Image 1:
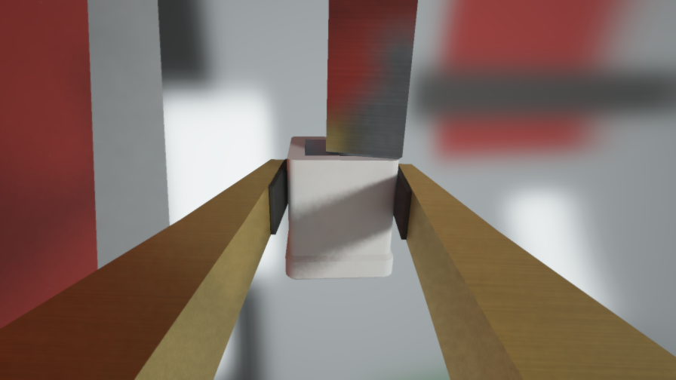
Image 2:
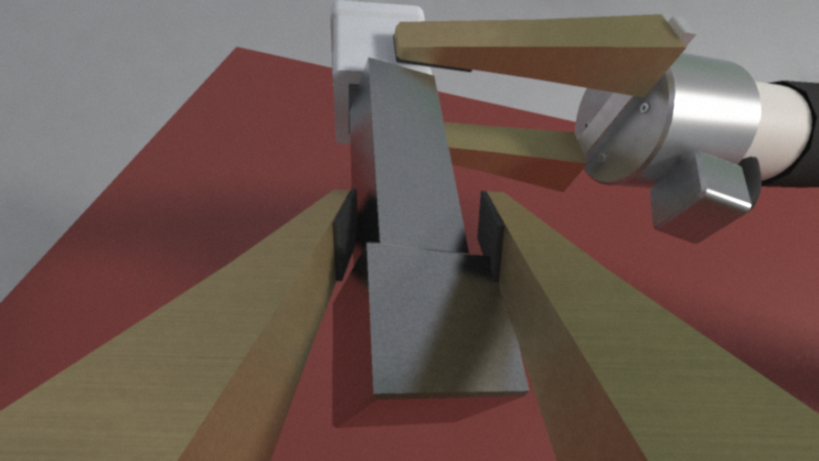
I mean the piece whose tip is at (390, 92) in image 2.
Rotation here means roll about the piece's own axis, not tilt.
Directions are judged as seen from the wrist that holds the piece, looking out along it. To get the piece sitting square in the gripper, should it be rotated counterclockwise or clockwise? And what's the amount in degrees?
22° counterclockwise
